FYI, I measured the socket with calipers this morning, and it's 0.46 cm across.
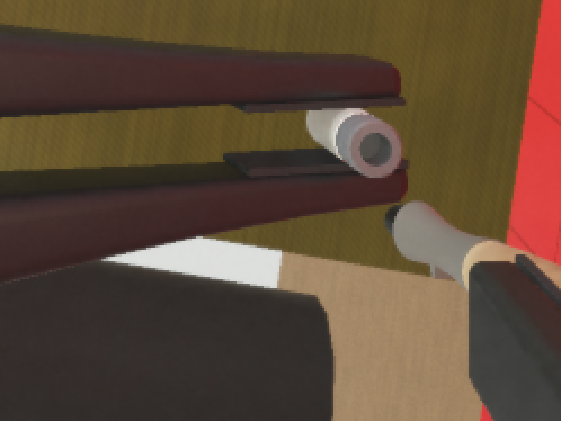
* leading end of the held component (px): (398, 220)
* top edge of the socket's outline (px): (375, 132)
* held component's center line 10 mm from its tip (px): (434, 241)
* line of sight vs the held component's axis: 26 deg
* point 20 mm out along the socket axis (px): (424, 180)
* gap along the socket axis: 1.74 cm
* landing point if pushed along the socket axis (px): (358, 189)
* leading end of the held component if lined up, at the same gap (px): (417, 176)
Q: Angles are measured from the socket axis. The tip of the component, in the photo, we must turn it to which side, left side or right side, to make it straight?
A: right
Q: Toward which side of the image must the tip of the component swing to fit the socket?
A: Right
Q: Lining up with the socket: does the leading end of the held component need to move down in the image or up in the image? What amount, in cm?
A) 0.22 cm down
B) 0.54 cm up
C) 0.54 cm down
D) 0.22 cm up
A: B
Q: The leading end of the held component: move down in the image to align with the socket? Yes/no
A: no
